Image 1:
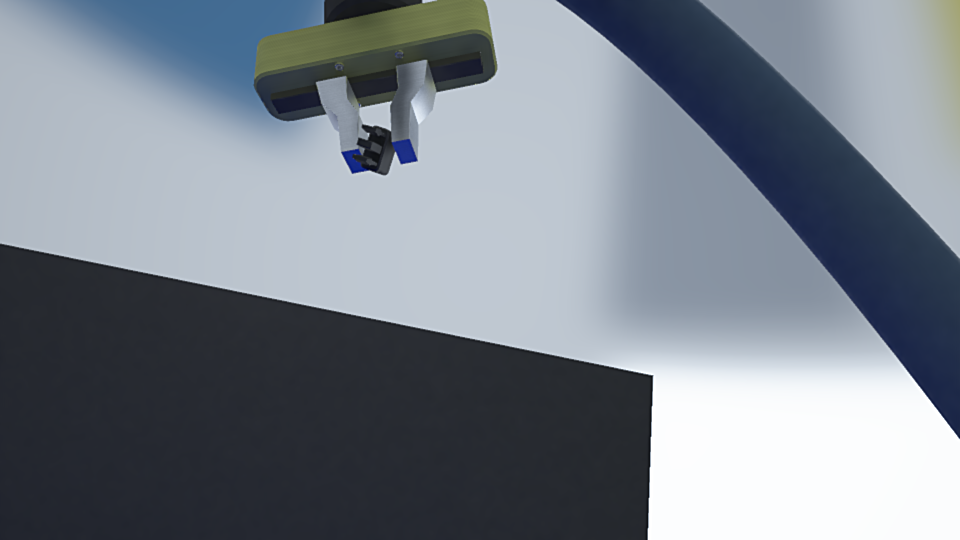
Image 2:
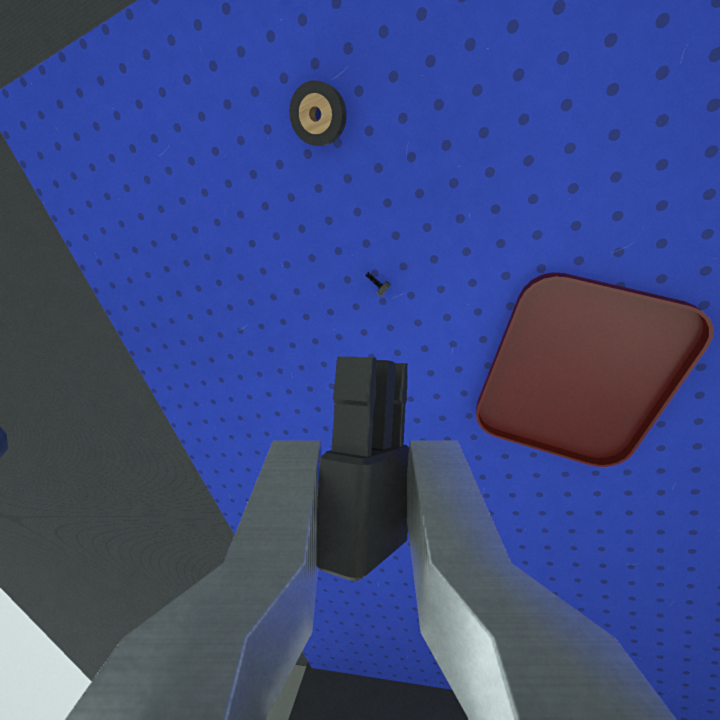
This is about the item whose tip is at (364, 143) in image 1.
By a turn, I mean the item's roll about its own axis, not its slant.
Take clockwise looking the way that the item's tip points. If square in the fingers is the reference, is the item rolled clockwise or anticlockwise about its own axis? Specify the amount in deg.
28° anticlockwise
